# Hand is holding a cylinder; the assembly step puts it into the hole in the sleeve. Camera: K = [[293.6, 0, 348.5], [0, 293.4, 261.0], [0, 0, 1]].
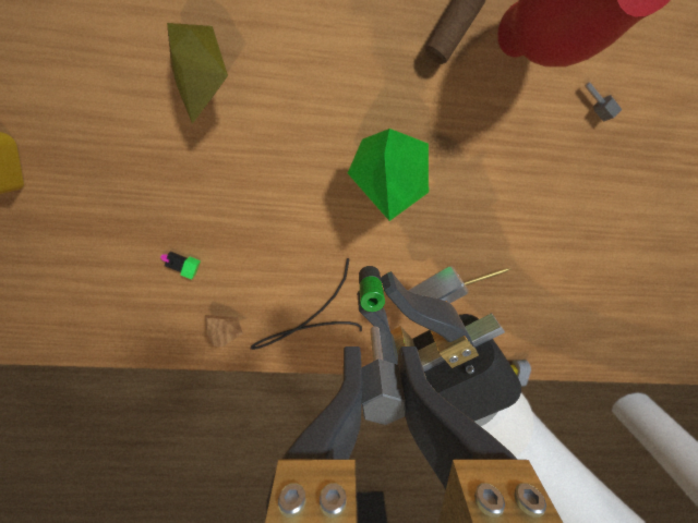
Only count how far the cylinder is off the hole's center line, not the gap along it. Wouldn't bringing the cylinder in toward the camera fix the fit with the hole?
Yes
